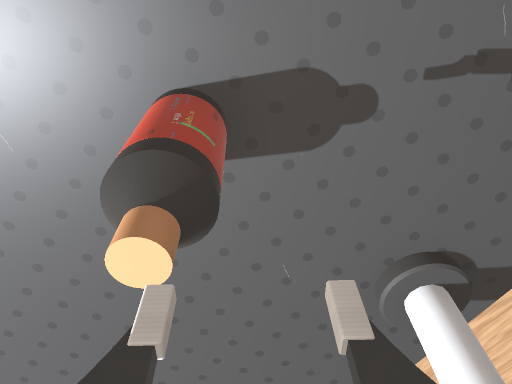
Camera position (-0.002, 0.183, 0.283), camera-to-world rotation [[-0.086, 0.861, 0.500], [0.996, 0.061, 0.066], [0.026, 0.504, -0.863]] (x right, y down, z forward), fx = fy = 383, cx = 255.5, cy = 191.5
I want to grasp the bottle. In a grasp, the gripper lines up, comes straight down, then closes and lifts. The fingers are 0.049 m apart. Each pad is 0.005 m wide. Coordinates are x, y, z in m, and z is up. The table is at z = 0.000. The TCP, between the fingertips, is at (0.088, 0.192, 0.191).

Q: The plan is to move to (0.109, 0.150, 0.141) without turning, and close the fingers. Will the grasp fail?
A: No

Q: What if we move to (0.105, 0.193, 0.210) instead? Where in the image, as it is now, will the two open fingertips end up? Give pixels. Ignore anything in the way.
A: (172, 376) and (331, 372)

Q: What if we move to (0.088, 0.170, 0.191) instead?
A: (107, 289) and (259, 285)

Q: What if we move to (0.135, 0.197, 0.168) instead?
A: (197, 331) and (308, 328)

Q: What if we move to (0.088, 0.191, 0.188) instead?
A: (175, 285) and (322, 282)
